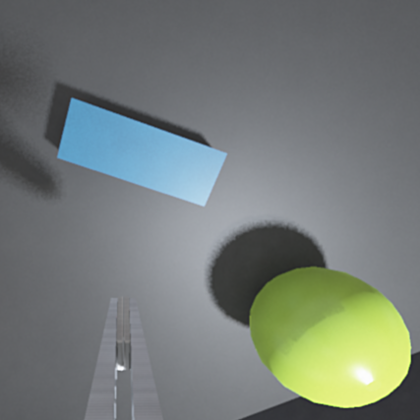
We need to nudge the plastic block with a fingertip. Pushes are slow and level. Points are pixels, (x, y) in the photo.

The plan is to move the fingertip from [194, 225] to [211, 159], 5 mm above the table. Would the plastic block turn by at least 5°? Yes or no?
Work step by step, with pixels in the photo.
In the photo, it goes mostly up.
The center of mass is at [141, 154].
The push's line passes right of the center of mass.
Pushing up, right of the center of mass, turns it counterclockwise.
Answer: Yes
